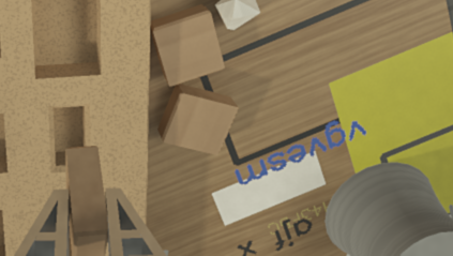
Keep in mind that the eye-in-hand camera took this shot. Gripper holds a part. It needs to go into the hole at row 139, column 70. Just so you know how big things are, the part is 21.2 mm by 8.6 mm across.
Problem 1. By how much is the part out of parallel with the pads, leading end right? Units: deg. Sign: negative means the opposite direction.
-5

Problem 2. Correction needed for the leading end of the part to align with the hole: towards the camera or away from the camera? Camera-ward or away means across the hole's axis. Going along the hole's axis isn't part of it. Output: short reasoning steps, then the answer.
Leading end at (80, 164), hole at (70, 139)
Gap along the axis ≈ 39.6 mm
Pushed straight in, it lands at (69, 97)
Its miss has a component of 40.8 px towards the camera
Scale that way ≈ 2.52 px/mm
Offset = 40.8 / 2.52 = 16.2 mm
Final answer: Away

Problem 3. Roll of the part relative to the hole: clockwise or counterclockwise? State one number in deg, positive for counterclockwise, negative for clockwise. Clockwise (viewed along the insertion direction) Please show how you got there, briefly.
Across its leading end, its midline runs from (68, 165) to (93, 163)
Matched to the hole, that would run from (68, 165) to (93, 163)
So it's rolled about 0°
Final answer: 0

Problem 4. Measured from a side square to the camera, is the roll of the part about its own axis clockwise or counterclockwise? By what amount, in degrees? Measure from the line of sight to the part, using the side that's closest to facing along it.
Clockwise, 4°

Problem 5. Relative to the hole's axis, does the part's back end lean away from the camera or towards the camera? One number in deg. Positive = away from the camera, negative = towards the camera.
27

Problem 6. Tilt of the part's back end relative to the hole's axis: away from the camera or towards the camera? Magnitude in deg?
Away, 27°
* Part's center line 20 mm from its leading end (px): (88, 235)
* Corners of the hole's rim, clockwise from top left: (53, 110), (85, 108), (86, 166), (55, 168)
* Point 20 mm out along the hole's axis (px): (75, 172)
